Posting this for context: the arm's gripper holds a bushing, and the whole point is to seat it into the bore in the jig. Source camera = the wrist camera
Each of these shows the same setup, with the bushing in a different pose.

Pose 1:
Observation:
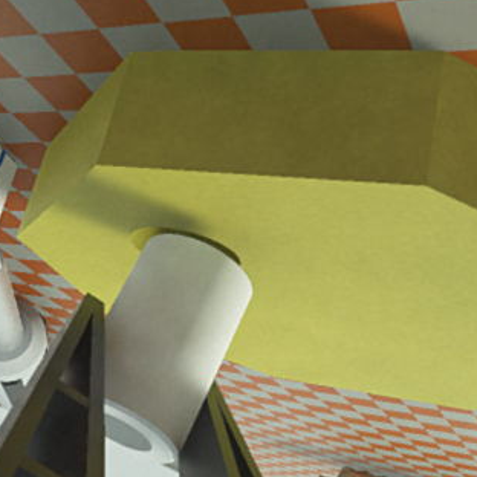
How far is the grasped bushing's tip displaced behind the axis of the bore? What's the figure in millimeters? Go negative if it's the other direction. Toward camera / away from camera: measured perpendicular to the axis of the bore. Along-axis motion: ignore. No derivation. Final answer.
-5.0
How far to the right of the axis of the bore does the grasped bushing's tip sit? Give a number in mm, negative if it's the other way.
2.2
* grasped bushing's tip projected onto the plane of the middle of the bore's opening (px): (204,242)
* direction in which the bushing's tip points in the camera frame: [0.43, -0.73, 0.53]

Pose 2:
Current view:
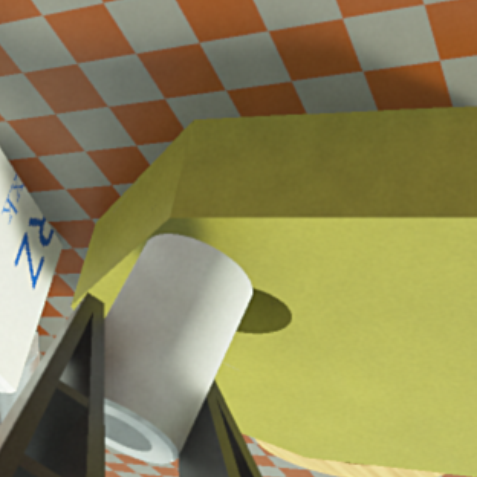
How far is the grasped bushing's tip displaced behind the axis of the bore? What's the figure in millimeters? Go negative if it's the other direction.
-14.9
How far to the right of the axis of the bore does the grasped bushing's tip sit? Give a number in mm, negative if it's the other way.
-6.2
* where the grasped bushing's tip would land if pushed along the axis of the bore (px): (202,248)
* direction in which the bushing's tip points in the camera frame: [0.43, -0.73, 0.53]

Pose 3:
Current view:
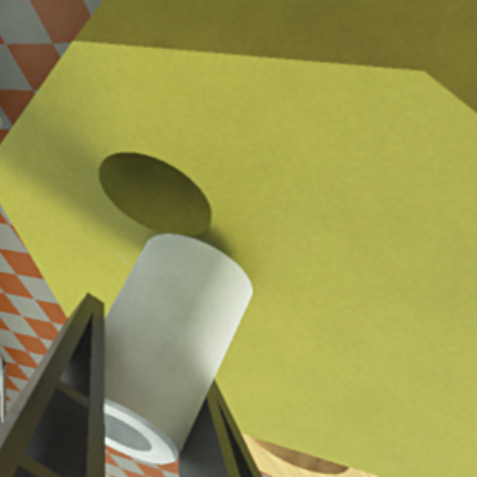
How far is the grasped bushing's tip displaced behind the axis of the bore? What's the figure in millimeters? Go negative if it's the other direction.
6.8
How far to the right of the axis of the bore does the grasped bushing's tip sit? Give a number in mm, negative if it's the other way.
8.8
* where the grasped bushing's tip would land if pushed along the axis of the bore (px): (204,256)
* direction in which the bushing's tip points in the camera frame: [0.43, -0.73, 0.53]

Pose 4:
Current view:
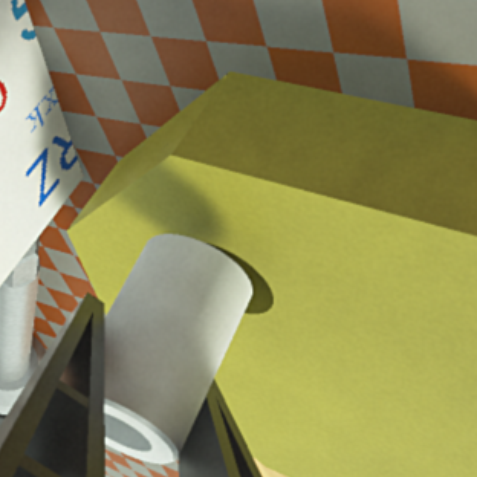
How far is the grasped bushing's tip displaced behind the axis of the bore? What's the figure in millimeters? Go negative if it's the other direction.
-8.0
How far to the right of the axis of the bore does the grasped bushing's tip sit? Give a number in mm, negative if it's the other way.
-3.3
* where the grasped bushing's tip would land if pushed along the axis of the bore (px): (216,240)
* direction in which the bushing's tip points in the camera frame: [0.43, -0.73, 0.53]

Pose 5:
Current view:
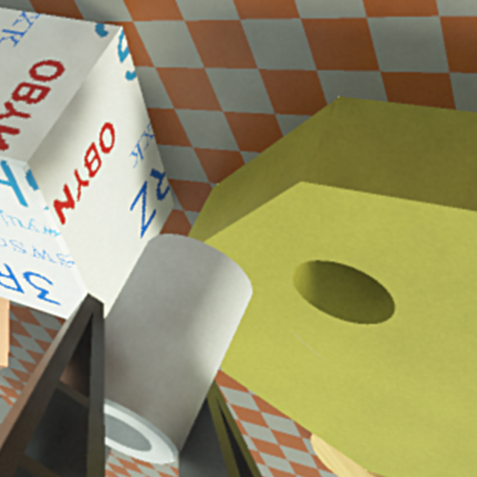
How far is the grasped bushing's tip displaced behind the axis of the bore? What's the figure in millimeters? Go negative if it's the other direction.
-12.8
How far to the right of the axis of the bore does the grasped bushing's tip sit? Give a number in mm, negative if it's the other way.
-18.1
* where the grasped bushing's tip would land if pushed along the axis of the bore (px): (237,192)
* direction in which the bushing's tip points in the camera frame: [0.43, -0.73, 0.53]

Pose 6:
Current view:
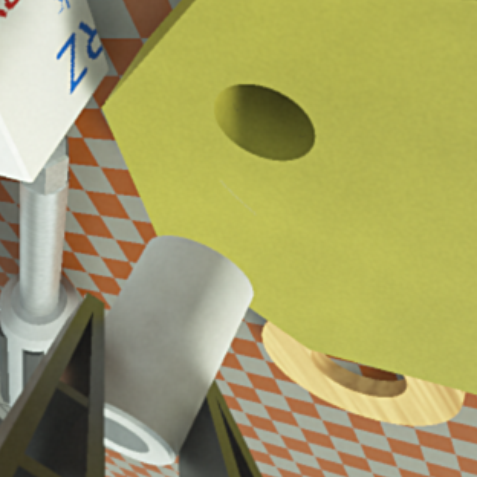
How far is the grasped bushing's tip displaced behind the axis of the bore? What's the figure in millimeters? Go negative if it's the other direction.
1.0
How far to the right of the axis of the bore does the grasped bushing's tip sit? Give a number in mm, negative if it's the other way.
1.2
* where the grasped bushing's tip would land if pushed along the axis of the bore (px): (269,131)
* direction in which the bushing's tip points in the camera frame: [0.44, -0.74, 0.51]

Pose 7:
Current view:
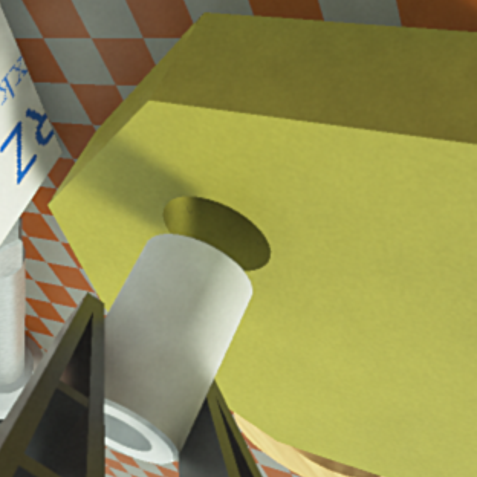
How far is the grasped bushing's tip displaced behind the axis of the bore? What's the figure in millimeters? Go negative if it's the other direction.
0.0
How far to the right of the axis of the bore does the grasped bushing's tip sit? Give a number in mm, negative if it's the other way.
0.0
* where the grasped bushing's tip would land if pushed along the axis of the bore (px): (215,235)
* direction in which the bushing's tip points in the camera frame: [0.43, -0.73, 0.53]
